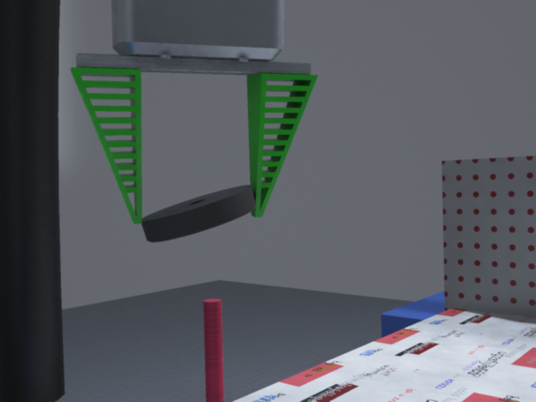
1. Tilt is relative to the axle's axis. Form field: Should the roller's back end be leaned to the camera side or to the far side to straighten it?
The back end should be leaned 5° to the far side.
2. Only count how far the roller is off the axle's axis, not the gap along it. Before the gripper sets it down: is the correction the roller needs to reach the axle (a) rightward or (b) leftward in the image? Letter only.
a
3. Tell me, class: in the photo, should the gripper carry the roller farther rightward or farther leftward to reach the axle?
It should carry it farther rightward.
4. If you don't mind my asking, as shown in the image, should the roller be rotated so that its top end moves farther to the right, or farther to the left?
Its top end should move 16° farther to the right.
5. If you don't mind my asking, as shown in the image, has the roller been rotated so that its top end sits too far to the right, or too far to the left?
Its top end sits 16° too far to the left.
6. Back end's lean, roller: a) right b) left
b
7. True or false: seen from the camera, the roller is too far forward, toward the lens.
False
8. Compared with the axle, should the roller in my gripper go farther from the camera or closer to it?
It should go closer to the camera.
